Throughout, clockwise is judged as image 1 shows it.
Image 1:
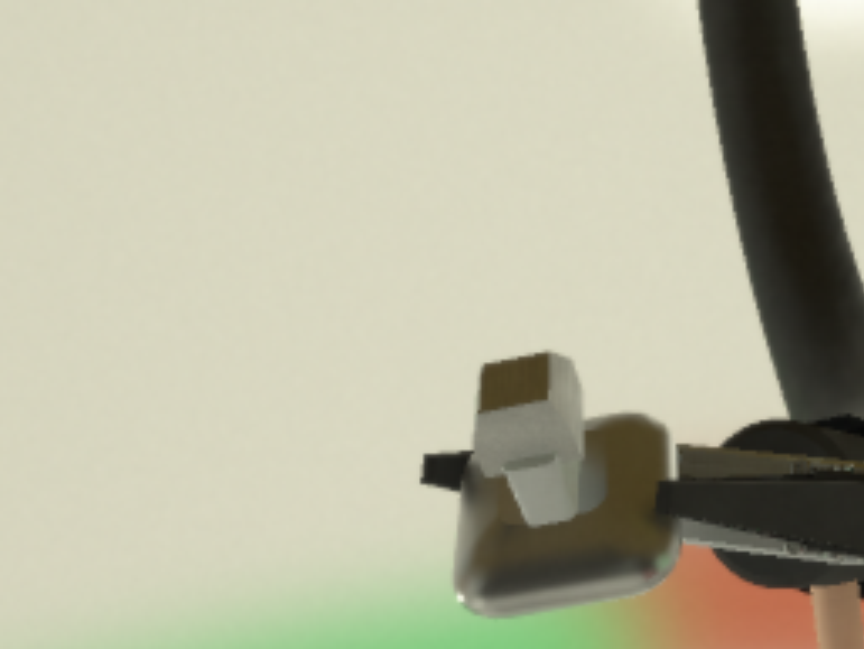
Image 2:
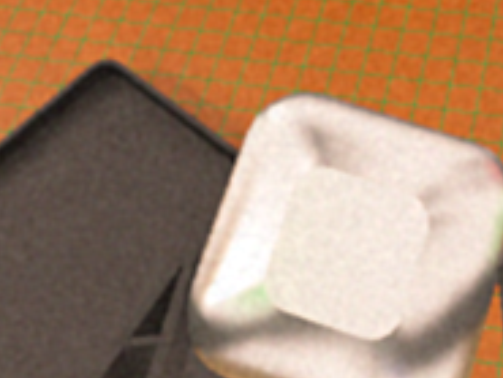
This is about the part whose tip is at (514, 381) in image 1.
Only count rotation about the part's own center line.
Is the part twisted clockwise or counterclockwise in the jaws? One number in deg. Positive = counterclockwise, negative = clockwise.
22.0
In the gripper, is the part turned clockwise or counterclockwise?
Counterclockwise
